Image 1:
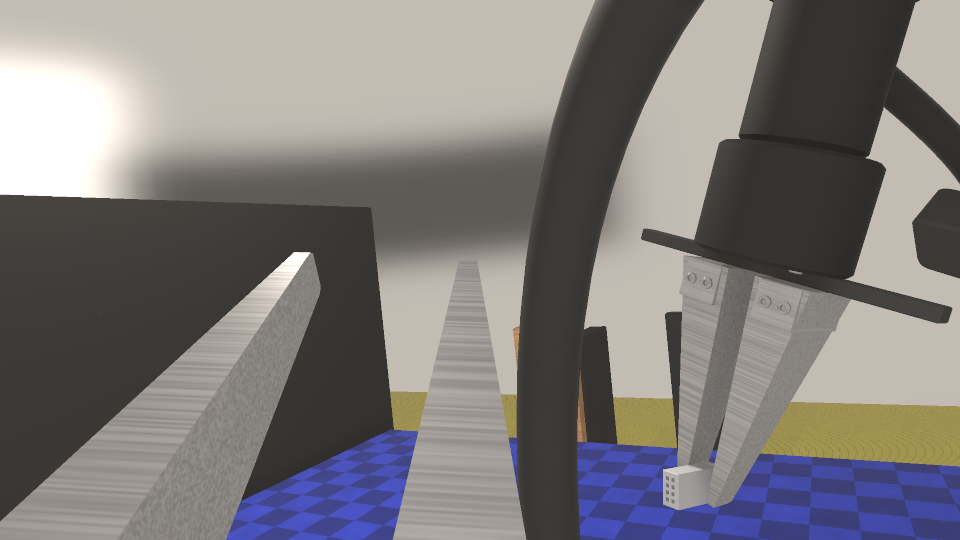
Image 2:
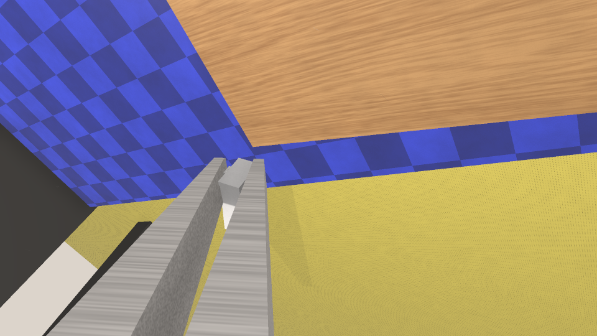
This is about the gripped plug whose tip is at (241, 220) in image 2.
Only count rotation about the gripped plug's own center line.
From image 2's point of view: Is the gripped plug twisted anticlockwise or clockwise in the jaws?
Clockwise
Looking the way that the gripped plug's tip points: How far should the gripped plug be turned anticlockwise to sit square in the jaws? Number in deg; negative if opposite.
17
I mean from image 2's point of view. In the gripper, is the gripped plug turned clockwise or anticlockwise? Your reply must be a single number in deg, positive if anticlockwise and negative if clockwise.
-17
